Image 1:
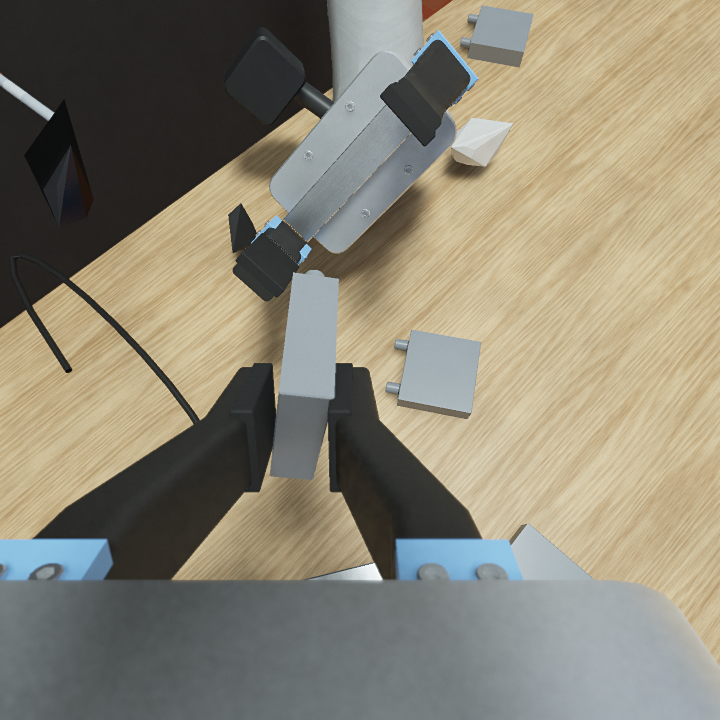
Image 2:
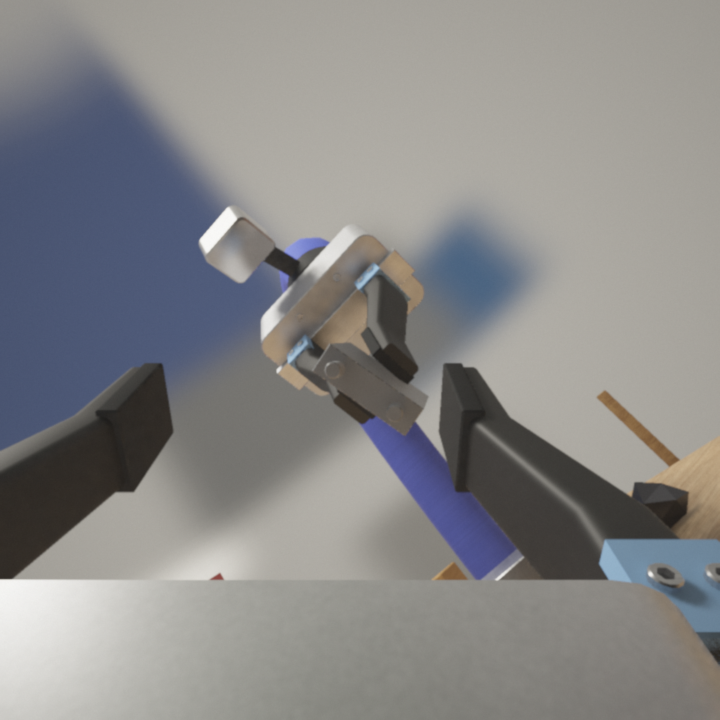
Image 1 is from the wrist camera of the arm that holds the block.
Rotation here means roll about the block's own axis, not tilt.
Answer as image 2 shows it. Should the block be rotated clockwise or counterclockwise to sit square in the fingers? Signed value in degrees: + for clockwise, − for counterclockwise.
11

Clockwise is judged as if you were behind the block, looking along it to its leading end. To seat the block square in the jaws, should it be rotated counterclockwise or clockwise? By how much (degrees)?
counterclockwise, 11 deg

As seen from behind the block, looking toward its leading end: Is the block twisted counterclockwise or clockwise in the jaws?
clockwise

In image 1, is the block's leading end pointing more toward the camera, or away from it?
away

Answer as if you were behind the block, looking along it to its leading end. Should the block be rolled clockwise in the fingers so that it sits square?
no
